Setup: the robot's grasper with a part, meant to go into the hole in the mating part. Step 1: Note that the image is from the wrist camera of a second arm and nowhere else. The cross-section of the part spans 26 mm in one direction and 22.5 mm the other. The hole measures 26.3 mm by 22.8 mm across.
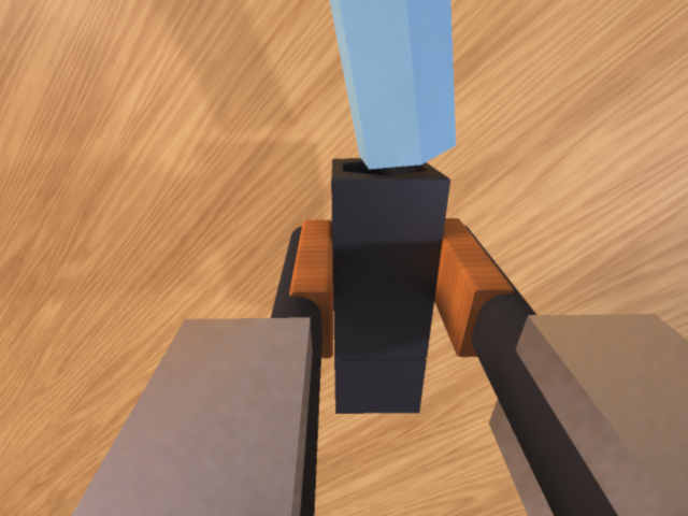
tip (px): (404, 151)
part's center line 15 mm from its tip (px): (397, 90)
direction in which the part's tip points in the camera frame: [0.23, 0.82, 0.52]
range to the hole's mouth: 9.9 cm
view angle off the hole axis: 80°
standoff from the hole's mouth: 5 mm
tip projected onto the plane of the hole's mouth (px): (403, 169)
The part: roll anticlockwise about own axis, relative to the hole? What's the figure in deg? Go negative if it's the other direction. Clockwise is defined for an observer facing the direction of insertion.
7
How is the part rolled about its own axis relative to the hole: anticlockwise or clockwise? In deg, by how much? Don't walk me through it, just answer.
7° anticlockwise
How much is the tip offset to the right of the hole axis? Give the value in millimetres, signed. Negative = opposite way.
6
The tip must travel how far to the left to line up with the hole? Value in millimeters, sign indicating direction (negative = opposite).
6
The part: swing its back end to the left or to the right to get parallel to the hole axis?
right
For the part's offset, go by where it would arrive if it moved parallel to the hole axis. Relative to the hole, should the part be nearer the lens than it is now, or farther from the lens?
Farther
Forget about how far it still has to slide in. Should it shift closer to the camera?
No
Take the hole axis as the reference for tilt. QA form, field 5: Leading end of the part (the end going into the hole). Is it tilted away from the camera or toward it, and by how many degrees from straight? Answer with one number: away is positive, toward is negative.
9°
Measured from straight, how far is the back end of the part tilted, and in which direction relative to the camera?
9°, toward the camera
